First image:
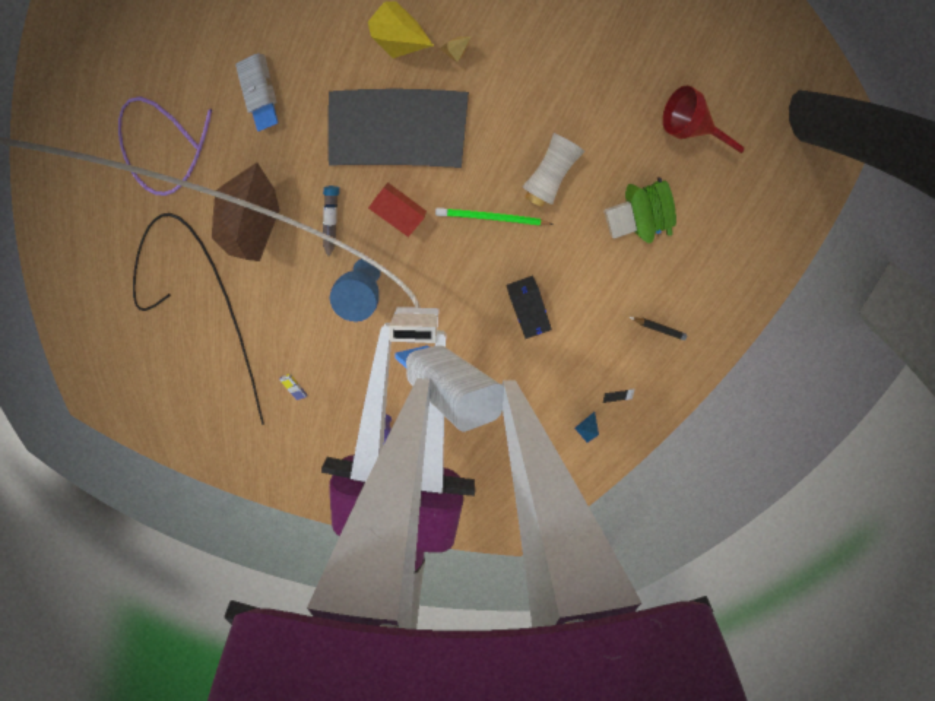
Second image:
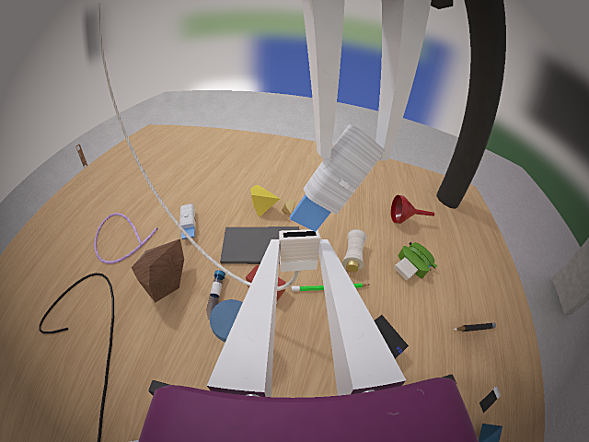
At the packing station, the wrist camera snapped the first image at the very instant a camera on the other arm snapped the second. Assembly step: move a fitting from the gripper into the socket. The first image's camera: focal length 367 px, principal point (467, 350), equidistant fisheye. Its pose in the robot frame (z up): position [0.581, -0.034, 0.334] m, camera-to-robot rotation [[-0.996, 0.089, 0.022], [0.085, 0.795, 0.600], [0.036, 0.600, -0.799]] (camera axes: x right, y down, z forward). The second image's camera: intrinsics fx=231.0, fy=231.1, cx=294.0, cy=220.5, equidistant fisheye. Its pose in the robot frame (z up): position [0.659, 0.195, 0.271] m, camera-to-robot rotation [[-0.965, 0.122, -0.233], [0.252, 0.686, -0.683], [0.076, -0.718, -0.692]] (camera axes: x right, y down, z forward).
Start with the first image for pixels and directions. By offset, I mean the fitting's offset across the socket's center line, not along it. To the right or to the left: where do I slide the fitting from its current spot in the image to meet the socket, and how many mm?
To the left, 2 mm
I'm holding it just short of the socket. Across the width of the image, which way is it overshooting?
To the right.
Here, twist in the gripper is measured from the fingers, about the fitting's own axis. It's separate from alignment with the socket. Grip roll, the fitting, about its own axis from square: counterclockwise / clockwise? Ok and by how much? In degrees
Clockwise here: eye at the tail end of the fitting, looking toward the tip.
Counterclockwise, 1°
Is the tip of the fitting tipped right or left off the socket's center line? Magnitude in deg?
Left, 30°
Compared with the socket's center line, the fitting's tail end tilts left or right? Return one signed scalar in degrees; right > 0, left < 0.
30
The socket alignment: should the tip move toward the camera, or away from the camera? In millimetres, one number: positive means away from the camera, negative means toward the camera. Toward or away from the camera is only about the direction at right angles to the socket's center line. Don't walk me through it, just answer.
-5
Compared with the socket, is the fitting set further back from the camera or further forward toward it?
Further back
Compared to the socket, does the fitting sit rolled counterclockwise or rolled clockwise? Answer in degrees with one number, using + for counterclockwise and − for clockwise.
1
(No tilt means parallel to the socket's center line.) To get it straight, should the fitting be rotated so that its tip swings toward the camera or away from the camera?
Toward the camera
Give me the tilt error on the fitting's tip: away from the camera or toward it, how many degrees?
Away from the camera, 13°
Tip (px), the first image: (411, 351)
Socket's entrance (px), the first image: (412, 334)
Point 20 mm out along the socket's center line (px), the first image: (408, 349)
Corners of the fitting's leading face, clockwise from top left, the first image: (395, 352), (426, 345), (426, 350), (395, 357)
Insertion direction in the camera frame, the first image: [-0.02, -0.46, 0.89]
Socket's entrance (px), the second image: (299, 234)
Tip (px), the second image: (302, 224)
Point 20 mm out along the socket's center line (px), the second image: (301, 210)
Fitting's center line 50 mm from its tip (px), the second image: (347, 163)
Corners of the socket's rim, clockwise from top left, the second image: (282, 232), (315, 230), (316, 235), (283, 237)
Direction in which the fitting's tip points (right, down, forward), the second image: [-0.55, 0.75, 0.36]
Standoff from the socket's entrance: 12 mm
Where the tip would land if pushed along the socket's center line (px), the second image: (301, 238)
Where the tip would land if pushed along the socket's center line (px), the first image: (413, 342)
